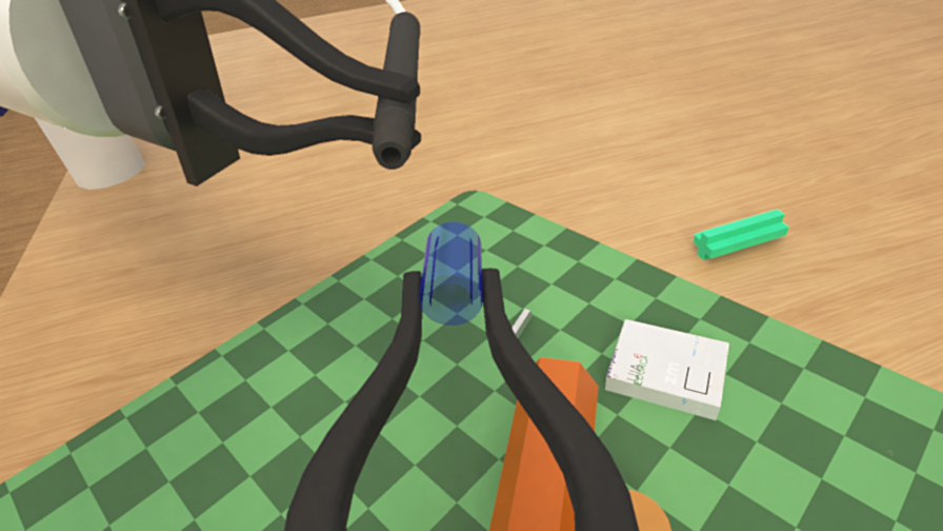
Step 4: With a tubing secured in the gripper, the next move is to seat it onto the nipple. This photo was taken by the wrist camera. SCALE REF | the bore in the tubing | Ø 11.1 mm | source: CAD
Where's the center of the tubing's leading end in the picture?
[453, 245]
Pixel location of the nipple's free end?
[391, 155]
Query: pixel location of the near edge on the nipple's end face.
[390, 141]
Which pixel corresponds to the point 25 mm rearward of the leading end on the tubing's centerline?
[451, 297]
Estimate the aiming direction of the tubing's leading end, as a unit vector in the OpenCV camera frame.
[0.00, -0.57, 0.82]
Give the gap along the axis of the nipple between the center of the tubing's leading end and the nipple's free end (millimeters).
3.5 mm
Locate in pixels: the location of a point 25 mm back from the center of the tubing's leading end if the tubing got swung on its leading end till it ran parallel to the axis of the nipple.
[456, 304]
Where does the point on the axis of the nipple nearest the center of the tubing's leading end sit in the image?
[390, 162]
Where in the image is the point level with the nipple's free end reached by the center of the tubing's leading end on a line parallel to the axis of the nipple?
[453, 238]
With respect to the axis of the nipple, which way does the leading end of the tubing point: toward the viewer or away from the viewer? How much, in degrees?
away, 5.5°
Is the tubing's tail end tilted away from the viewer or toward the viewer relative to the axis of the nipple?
toward
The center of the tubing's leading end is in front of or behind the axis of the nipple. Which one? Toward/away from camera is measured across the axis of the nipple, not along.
behind
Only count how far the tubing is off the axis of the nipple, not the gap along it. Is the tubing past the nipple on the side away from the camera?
Yes
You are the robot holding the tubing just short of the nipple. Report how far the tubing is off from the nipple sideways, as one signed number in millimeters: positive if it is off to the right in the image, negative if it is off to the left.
+18.0 mm
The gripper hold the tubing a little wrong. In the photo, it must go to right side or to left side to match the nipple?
Left side
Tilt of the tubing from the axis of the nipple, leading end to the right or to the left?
right
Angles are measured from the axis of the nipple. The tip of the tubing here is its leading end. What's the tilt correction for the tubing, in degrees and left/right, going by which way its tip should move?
3.6° left
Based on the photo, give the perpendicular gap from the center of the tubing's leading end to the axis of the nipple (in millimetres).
32.3 mm
